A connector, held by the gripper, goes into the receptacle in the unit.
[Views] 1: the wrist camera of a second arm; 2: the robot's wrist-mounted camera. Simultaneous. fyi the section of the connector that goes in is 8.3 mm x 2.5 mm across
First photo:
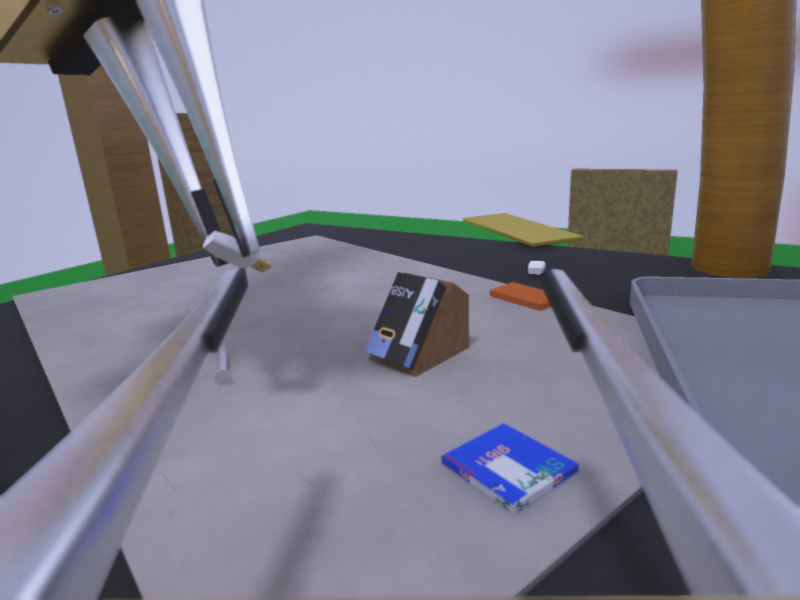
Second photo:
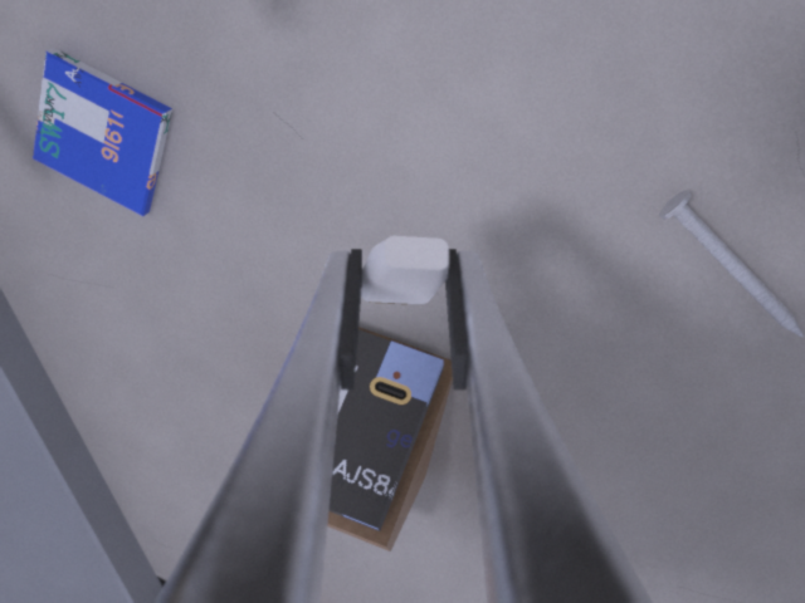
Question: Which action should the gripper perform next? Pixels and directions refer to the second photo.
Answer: Swing the connector's tail end 13° to the left and 5° toward the top of the picture, pivoting on its tip. Twist it 22° clockwise, as seen from its tail end. Move the connector 4.6 mm to the left and 2.5 mm toward the top of the picture. Then slide it straight in.
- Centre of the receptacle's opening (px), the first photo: (386, 333)
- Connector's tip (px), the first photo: (267, 268)
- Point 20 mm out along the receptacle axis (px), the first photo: (361, 319)
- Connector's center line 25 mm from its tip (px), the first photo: (209, 239)
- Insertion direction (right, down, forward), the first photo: [0.57, 0.37, 0.73]
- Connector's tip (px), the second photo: (388, 297)
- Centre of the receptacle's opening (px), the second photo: (390, 390)
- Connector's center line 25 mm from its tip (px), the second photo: (416, 253)
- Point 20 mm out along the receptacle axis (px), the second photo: (385, 369)
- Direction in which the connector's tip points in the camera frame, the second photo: [-0.19, 0.25, 0.95]
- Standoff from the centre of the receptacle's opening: 75.5 mm
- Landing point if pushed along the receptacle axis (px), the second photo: (409, 400)
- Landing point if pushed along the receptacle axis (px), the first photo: (380, 329)
